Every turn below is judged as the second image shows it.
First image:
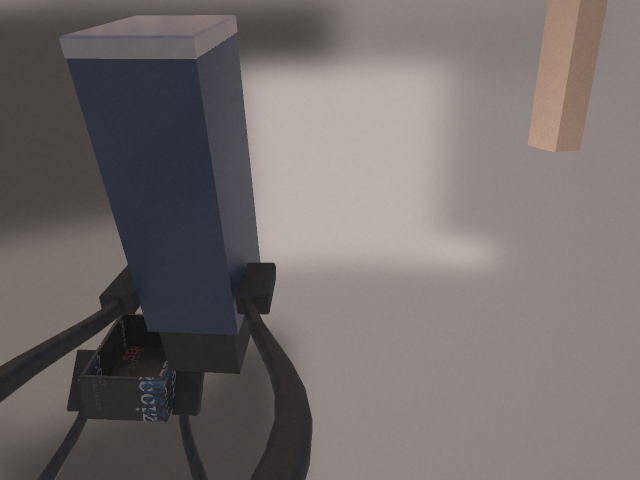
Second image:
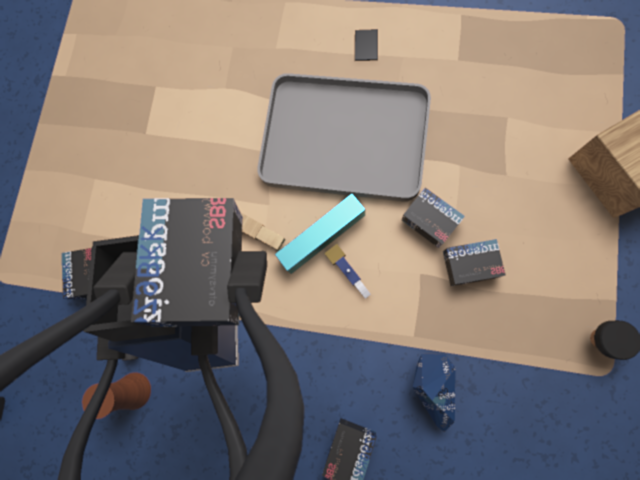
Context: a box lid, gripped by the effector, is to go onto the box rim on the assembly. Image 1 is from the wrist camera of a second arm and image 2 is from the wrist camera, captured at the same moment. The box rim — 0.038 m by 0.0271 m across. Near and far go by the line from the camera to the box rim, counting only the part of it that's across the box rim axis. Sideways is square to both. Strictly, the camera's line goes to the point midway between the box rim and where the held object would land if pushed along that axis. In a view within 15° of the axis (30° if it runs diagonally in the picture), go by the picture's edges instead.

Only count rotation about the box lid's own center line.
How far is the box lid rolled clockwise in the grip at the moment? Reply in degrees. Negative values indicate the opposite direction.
0
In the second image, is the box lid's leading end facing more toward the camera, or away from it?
Away
